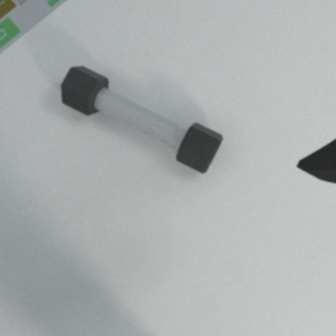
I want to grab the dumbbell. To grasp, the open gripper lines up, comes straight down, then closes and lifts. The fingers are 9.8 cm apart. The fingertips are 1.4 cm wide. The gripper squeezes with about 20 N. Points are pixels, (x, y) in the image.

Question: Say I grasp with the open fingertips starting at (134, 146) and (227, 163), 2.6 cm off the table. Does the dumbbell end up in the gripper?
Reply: No.
